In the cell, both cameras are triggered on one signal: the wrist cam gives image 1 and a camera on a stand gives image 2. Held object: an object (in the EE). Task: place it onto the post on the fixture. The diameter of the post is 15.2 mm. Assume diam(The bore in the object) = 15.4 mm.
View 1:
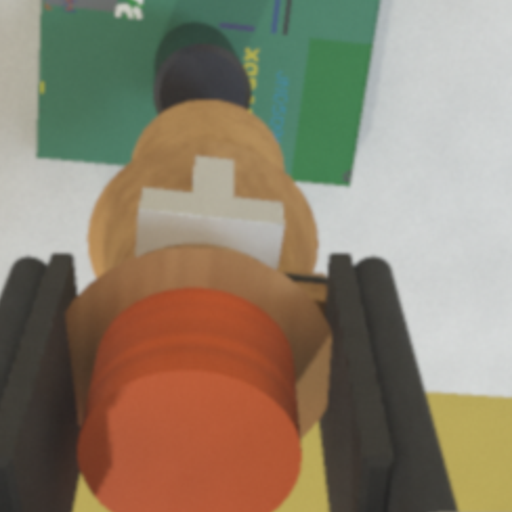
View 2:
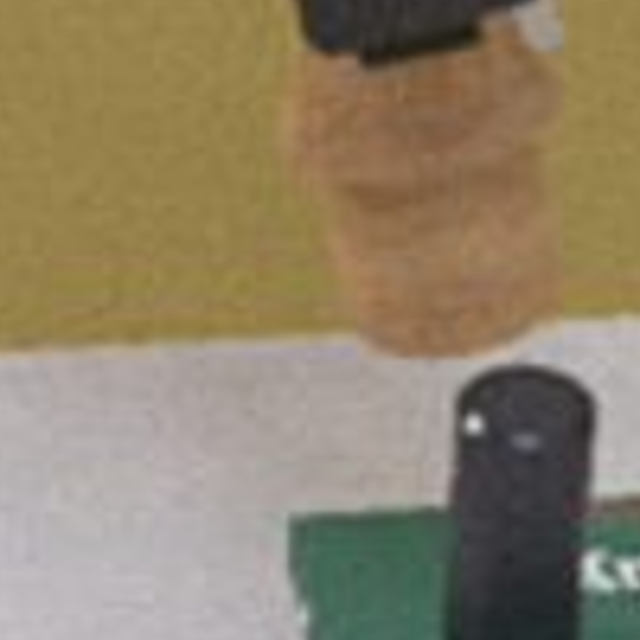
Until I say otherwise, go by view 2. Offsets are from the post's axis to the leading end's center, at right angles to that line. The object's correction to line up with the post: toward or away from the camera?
Away
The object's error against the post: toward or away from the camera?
Toward
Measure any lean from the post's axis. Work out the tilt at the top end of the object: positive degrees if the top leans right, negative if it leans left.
-11°
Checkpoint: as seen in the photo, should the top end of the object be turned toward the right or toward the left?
right
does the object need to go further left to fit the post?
no
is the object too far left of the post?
yes
